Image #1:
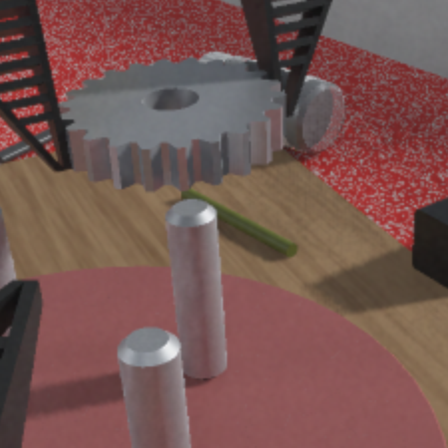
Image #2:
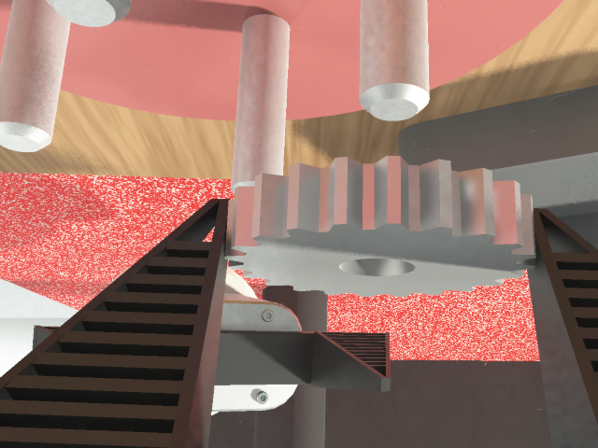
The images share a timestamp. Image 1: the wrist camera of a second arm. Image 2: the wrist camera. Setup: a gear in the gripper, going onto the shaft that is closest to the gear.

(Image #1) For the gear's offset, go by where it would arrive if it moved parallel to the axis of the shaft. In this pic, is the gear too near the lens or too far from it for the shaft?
Too near
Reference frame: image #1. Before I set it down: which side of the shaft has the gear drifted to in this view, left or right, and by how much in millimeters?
Left, 2.3 millimeters
